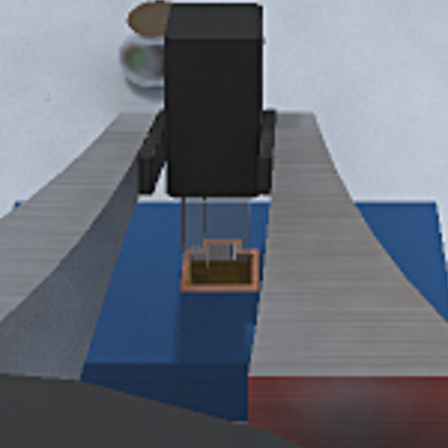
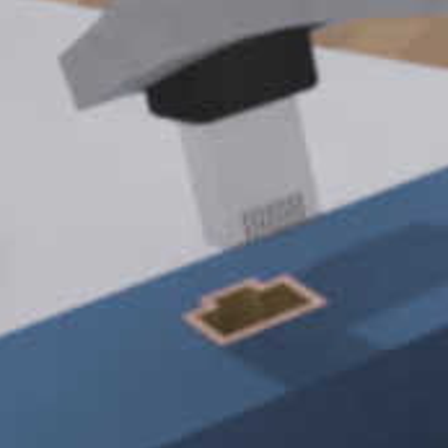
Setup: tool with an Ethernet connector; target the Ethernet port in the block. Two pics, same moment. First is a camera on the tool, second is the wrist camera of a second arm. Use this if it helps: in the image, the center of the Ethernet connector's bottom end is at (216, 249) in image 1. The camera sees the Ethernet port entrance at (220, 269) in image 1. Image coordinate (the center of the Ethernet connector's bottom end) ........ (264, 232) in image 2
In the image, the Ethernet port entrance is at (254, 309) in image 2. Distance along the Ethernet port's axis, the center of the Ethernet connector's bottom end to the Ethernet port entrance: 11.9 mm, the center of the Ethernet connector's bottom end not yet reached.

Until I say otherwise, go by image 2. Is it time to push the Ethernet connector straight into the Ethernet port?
Not yet. Tilt the Ethernet connector's top 4 deg right and 10 deg toward the camera, pivoting on its tip. Move the Ethernet connector 2.4 mm left and 4.7 mm away from the camera. Then slide it straight in.
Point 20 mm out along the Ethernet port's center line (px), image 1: (216, 193)
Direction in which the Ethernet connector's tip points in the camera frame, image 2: [0.21, 0.94, 0.27]
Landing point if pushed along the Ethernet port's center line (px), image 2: (277, 326)
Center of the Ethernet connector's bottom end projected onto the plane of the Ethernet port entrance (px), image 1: (218, 294)
